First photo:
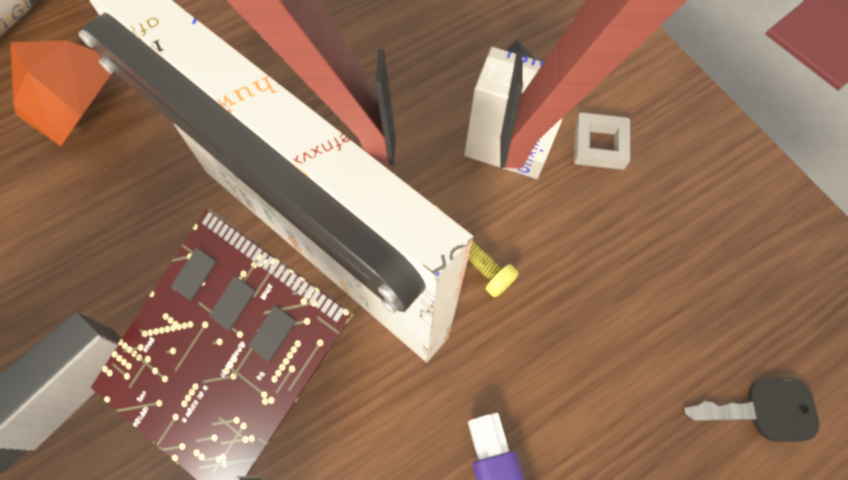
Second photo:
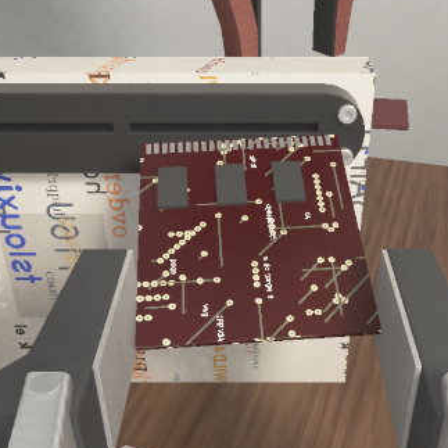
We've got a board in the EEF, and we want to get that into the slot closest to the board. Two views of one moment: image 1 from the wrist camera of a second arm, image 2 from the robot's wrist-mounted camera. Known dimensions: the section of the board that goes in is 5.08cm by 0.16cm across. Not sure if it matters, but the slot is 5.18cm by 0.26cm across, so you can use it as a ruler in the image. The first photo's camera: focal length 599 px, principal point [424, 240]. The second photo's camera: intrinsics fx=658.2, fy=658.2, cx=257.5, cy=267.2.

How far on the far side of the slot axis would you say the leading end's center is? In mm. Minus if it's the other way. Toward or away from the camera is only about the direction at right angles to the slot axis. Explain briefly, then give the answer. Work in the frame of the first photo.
The first photo: leading end at [277, 259], slot at [298, 218]
The second photo: leading end at [240, 140], slot at [223, 128]
Let g be the gap along the axis, d the offset away from the first photo's camera, and s the offset downward in the first photo
s ≈ 3.8 mm
In the first photo it looks 11.5 mm out along the axis: 0.98 g + 0.17 d = 11.5
In the second photo it looks 2.6 mm out along the axis: 0.38 g + 0.89 d + 0.25 s = 2.6
Solving: g = 12.3 mm, d = -3.4 mm
Answer: -3.4
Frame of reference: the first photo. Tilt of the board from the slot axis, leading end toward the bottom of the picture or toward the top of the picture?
up
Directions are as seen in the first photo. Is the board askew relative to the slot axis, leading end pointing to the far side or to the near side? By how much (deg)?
near side, 17 degrees
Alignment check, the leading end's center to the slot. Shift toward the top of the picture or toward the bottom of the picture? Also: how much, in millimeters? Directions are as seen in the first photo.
up, 3.8 mm
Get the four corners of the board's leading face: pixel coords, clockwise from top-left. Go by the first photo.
[207, 209], [211, 210], [352, 312], [350, 312]
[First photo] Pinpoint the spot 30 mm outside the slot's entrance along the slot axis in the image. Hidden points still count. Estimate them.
[217, 297]
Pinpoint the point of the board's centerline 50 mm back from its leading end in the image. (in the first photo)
[176, 414]
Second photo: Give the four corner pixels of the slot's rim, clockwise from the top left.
[129, 123], [317, 123], [317, 132], [130, 132]
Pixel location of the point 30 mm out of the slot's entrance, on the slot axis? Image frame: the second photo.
[218, 176]
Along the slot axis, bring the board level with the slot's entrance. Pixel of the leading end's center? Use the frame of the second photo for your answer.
[241, 123]
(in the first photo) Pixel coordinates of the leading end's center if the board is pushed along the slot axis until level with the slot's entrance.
[310, 227]
